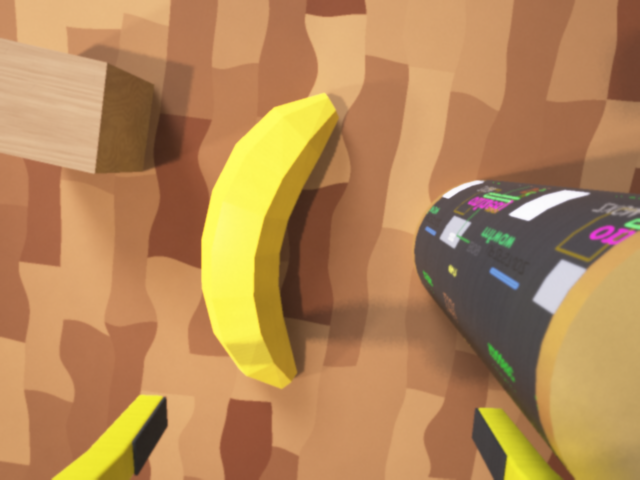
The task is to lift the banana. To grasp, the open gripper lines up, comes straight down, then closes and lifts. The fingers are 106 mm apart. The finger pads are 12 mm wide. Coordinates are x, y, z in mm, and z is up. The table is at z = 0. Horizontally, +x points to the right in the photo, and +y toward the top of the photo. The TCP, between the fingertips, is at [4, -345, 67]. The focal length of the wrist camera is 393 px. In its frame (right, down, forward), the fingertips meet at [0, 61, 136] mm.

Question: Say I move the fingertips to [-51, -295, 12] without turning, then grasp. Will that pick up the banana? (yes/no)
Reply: yes

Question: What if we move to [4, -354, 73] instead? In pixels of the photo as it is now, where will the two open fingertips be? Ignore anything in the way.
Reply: [162, 446] and [477, 458]

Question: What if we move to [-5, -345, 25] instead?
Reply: [184, 353] and [418, 361]

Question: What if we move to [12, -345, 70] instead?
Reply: [188, 417] and [501, 429]

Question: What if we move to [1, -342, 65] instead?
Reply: [163, 400] and [464, 412]

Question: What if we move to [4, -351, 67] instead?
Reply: [169, 427] and [471, 439]

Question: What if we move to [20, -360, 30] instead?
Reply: [238, 392] and [477, 401]

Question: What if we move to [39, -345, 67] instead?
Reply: [268, 412] and [576, 423]

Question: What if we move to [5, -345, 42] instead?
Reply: [194, 374] and [454, 383]
